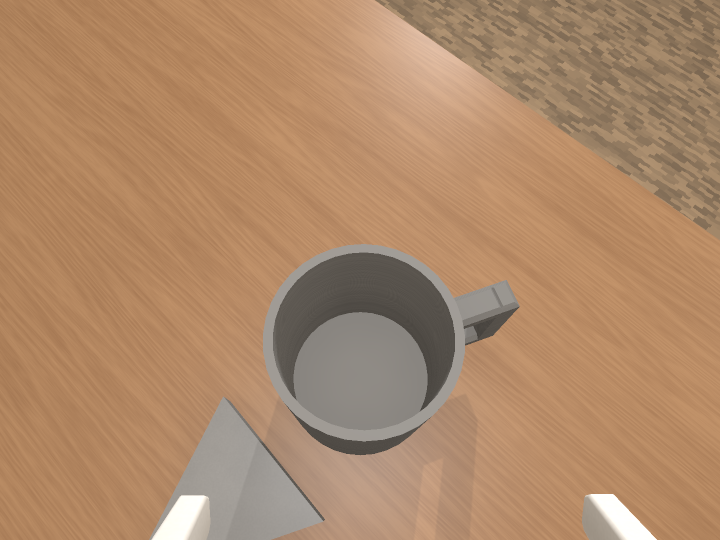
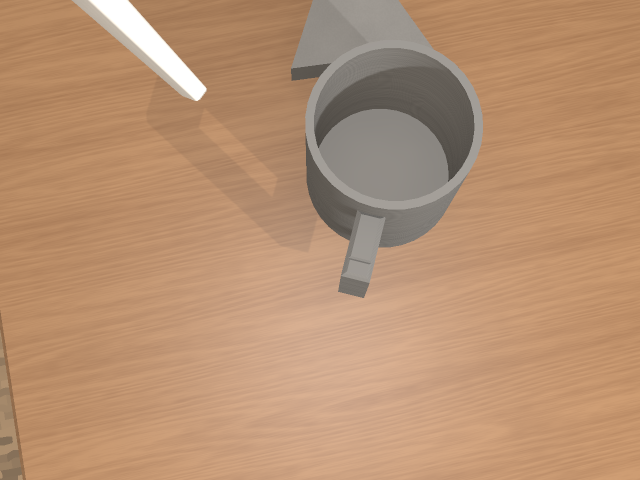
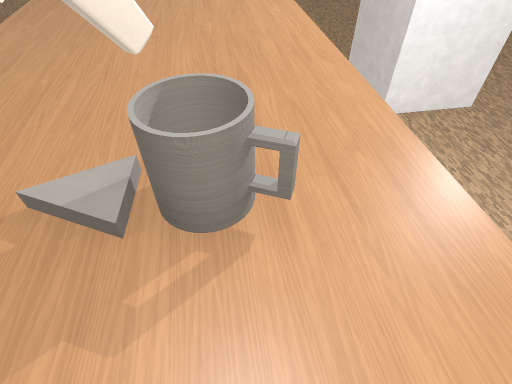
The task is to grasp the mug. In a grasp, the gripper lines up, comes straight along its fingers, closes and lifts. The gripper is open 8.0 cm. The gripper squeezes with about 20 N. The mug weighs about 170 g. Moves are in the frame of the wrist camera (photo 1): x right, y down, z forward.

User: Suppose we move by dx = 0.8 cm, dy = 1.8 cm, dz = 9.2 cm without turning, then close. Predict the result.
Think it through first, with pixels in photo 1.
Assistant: Open fingertips: [298, 448] and [504, 447]
Their height above the table: 4.4 cm
Way in: clear.
The fingers overlap it by 0.6 cm from their tips.
They only catch its edge, so the first finger pushes it aside.
Answer: A finger catches its edge, and pushes it aside.

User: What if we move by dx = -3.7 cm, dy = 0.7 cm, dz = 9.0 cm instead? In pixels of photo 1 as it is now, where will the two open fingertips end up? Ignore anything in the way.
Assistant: [180, 422] and [388, 422]

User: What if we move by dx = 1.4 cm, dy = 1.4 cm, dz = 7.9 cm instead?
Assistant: [310, 450] and [529, 449]

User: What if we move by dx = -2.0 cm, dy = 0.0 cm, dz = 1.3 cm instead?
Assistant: [140, 485] and [474, 484]

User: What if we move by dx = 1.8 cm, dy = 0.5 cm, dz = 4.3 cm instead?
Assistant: [313, 462] and [583, 461]

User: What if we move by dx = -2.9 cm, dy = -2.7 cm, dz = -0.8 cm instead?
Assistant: [51, 392] and [453, 392]
